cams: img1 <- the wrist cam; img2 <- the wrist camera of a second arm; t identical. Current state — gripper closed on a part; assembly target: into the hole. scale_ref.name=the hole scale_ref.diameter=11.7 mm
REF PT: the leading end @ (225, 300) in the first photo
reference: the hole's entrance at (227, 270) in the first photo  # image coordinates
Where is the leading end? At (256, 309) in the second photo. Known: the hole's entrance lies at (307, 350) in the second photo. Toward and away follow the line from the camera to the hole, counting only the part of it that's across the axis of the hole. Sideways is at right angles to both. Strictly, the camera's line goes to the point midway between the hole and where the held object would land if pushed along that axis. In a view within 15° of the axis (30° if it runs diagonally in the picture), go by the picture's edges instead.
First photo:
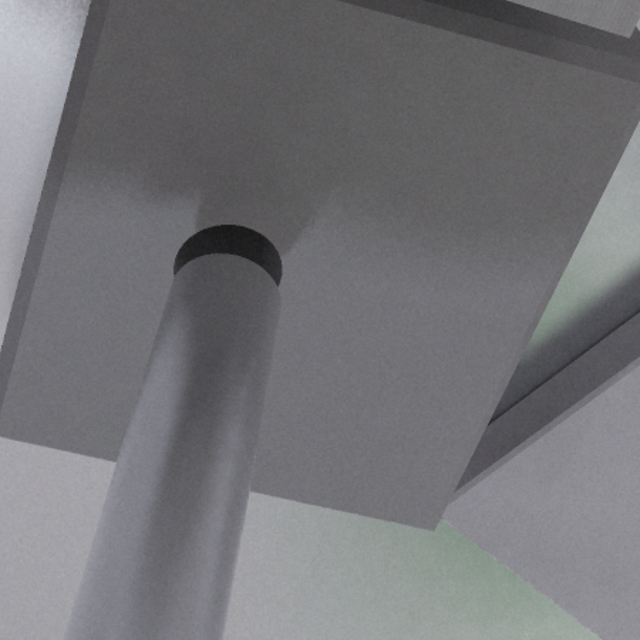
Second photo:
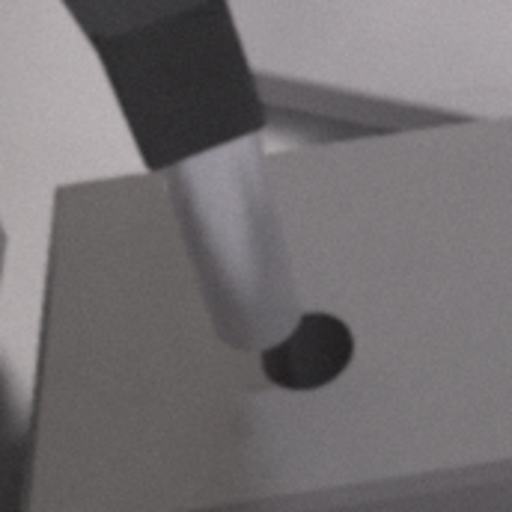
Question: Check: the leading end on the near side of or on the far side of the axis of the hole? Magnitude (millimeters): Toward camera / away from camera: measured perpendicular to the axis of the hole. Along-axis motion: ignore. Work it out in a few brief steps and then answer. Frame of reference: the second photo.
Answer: The second photo: leading end at (256, 309), hole at (307, 350)
The first photo: leading end at (225, 300), hole at (227, 270)
Let g be the gap along the axis, d the offset away from the second photo's camera, and s the offset to the right in the second photo
s ≈ -4.3 mm
In the second photo it looks 6.4 mm out along the axis: 0.6 g + 0.8 d + 0.01 s = 6.4
In the first photo it looks -0.2 mm across the axis (right is positive): 1.0 d - 0.06 s = -0.2
Solving: g = 11.3 mm, d = -0.5 mm
Answer: near side, 0.5 mm

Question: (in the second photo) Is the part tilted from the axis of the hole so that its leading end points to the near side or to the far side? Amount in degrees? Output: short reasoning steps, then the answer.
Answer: If it were straight, the part would be seen about 39° from end-on
It's seen about 31° from end-on
Its tail end leans 39 - 31 = 8° to the near side, so its leading end points to the far side
Answer: far side, 8°

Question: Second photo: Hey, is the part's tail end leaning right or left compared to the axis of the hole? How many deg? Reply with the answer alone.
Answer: right, 1°
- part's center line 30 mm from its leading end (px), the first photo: (170, 531)
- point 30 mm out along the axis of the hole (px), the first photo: (228, 468)
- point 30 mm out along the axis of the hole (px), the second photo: (260, 194)
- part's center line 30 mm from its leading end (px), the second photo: (214, 169)
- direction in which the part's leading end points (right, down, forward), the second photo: [0.02, 0.65, 0.76]
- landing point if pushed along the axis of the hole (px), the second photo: (274, 365)
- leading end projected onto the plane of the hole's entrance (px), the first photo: (225, 236)

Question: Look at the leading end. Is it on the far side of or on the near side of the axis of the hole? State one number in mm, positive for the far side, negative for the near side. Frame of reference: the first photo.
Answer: -4.3

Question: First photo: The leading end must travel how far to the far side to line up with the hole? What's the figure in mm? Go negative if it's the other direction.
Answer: 4.3
